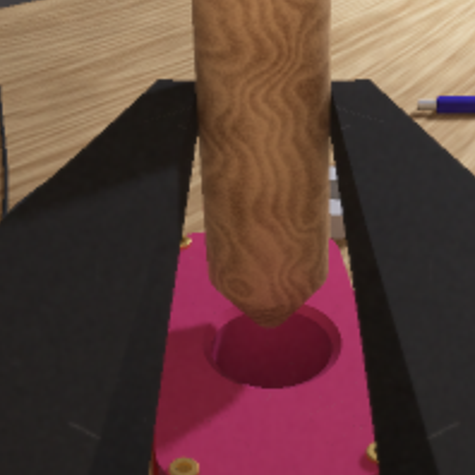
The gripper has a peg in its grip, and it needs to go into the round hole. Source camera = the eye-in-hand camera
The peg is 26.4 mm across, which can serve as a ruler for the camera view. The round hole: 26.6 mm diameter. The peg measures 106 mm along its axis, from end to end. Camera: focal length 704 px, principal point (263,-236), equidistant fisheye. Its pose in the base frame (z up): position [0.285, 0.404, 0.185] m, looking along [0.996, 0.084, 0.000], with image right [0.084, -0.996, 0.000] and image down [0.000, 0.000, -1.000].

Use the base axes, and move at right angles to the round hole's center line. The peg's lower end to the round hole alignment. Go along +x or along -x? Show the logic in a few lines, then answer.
Move right ≈ 0.6 mm, along [0.07, -1.00, 0.00]
Move to the far side ≈ -8.0 mm, along [1.00, 0.07, 0.00]
x: 0.6 × 0.07 + -8.0 × 1.0 = -8.0 mm
Answer: -x
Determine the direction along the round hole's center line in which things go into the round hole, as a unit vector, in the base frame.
[0.00, 0.00, -1.00]
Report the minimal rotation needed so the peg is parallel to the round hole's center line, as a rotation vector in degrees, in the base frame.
[1, -2, 0]
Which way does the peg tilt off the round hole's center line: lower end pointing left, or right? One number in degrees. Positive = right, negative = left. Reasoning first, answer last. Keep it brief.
Lower end at (269,317)
50 mm back along its center line: (264,142)
If it were straight, that would be at (270,146)
The difference has a component of 5.7 px left
At about 5.01 px/mm, that's 5.7 / 5.01 = 1.1 mm
Its top leans asin(1.1 / 50) = 1° that way, so its lower end points right
Answer: 1
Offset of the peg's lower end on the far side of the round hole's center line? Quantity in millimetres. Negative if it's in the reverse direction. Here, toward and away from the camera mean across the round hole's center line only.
8.0
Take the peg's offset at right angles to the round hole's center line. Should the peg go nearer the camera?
Yes
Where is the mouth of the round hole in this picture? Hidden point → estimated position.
(272,341)
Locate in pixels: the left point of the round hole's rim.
(211,340)
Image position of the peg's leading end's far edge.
(269,308)
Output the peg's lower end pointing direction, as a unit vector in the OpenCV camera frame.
[0.02, 1.00, -0.03]
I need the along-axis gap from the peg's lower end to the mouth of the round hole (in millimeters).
0.3 mm
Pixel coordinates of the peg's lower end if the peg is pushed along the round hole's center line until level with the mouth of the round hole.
(269,318)
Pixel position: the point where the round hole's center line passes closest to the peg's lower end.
(272,340)
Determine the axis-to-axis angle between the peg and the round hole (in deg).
2°
